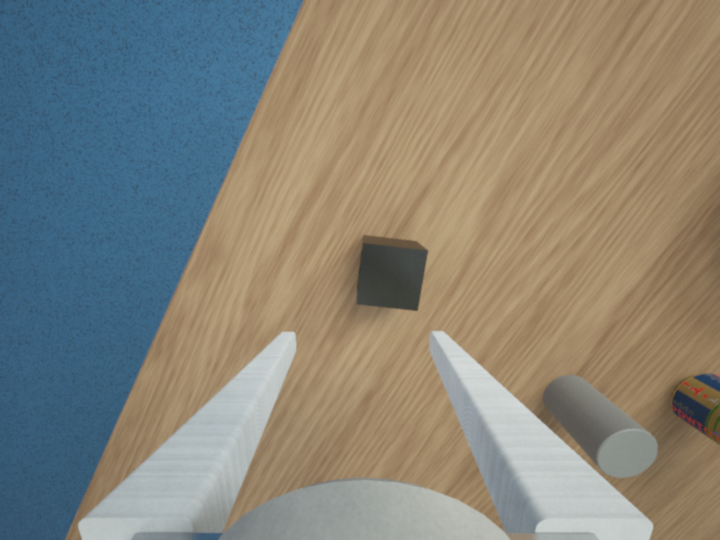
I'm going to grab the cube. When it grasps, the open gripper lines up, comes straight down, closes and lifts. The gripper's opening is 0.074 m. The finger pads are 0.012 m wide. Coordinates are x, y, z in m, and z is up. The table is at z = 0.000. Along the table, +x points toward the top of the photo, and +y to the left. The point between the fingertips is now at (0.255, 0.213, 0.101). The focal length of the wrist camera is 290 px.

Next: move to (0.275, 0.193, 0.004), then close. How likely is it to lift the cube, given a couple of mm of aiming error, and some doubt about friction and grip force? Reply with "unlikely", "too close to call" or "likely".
likely
